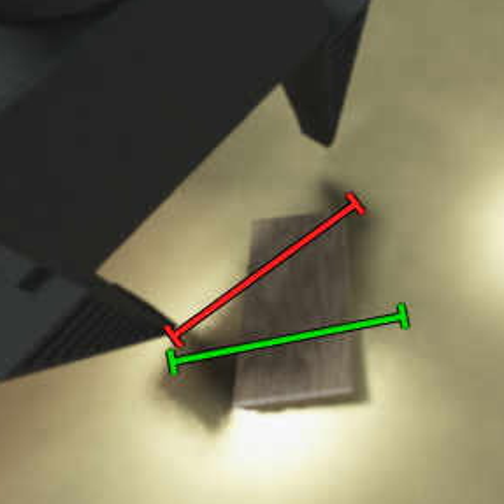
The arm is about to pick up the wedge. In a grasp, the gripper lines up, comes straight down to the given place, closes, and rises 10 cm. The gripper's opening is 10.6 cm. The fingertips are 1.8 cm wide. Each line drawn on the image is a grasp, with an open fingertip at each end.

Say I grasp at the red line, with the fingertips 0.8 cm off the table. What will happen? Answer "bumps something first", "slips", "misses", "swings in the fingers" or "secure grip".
slips
